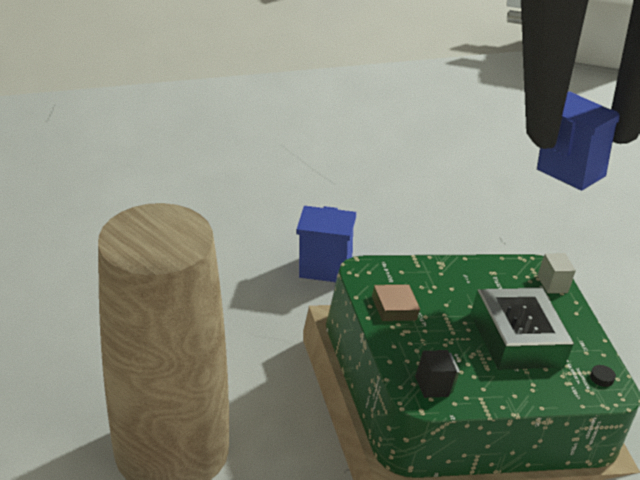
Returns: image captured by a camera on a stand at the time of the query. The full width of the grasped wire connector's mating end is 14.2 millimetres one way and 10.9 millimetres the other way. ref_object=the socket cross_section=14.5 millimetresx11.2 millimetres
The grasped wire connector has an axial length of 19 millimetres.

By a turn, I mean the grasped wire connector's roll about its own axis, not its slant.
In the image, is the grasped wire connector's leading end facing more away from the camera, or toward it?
Away
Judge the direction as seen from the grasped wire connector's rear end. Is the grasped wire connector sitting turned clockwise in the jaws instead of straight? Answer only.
No
